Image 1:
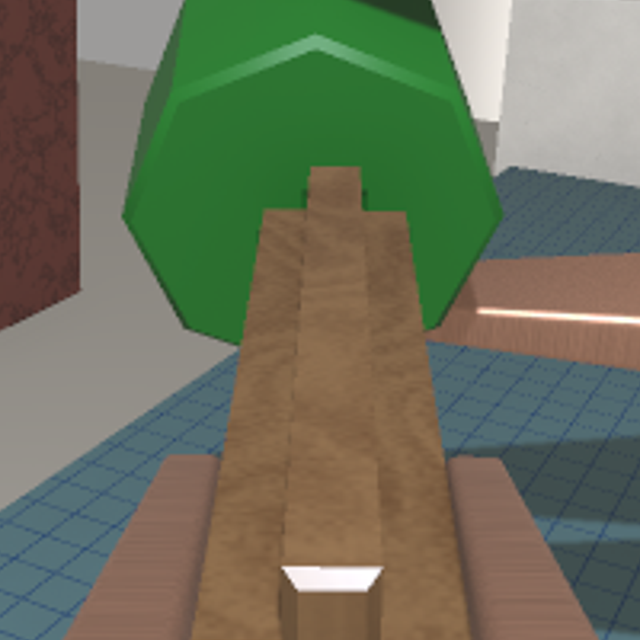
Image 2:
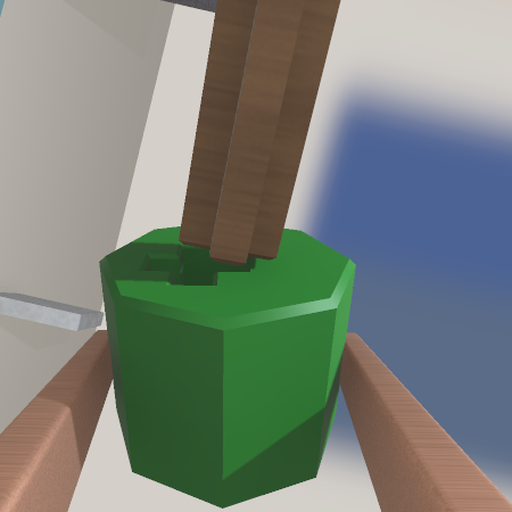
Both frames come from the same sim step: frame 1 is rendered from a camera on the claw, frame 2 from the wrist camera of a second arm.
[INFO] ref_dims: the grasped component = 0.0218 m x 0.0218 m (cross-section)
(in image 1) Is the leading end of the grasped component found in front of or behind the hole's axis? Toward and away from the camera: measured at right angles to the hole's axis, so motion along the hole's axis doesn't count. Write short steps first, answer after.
Image 1: tip at (334, 230), hole at (333, 258)
Image 2: tip at (226, 248), hole at (196, 262)
Let g be the gap along the axis, d the offset away from image 1's camera, and s the offset to the right in image 1
s ≈ 0.6 mm
In image 1 it looks -4.2 mm out along the axis: 0.52 g + 0.85 d = -4.2
In image 2 it looks 2.9 mm out along the axis: 0.92 g - 0.38 s = 2.9
Solving: g = 3.4 mm, d = -7.0 mm
Answer: in front
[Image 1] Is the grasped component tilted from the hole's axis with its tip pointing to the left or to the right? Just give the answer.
right
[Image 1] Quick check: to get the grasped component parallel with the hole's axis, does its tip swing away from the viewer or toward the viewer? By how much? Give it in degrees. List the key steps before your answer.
If it were straight, the grasped component would be seen about 30° from end-on
It's seen about 19° from end-on
Its tail end leans 30 - 19 = 11° toward the viewer, so its tip points away from the viewer
Answer: 11° toward
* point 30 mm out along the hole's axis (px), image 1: (342, 367)
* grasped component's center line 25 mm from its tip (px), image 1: (334, 290)
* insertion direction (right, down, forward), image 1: [-0.03, -0.54, 0.84]
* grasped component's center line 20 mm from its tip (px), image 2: (244, 160)
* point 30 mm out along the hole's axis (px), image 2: (193, 126)
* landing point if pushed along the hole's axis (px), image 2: (226, 262)
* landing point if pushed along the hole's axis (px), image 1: (333, 220)
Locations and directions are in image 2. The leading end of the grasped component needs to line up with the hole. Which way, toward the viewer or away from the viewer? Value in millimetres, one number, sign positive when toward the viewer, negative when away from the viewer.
-0.3
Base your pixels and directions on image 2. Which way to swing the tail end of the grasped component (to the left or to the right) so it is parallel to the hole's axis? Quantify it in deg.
11° left
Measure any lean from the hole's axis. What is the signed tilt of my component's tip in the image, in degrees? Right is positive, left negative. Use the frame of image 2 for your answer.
-11°
